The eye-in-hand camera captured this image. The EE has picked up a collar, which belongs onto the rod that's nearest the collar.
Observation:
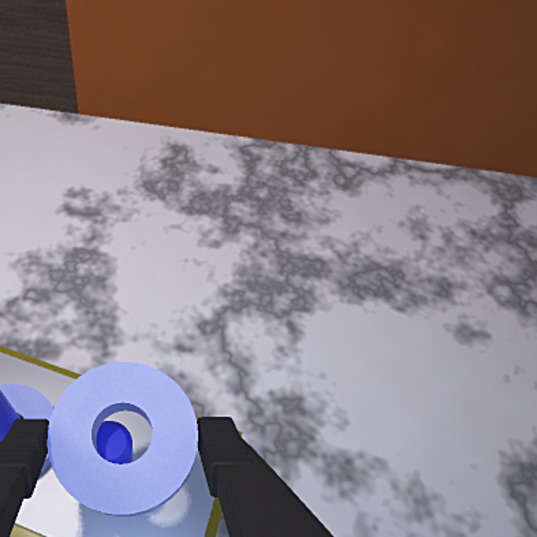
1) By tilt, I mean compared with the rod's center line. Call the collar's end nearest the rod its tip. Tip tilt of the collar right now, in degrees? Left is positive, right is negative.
-4.8°

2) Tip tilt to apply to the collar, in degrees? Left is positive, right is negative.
+4.8°

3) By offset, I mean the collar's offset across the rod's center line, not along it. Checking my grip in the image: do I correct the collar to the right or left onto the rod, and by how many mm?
Left, 5 mm

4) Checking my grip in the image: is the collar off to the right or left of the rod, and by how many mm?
Right, 5 mm
